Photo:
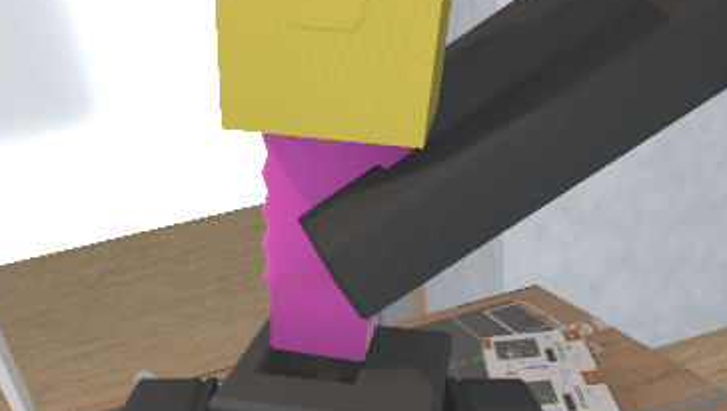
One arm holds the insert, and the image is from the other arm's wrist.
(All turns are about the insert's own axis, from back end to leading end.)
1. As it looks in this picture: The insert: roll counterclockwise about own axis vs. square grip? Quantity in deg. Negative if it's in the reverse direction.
-28

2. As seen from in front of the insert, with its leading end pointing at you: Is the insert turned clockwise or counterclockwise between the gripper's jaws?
counterclockwise

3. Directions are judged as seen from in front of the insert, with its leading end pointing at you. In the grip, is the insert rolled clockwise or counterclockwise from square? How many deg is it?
28° counterclockwise

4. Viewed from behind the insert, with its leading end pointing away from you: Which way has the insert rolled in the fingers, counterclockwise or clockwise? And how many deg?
28° clockwise
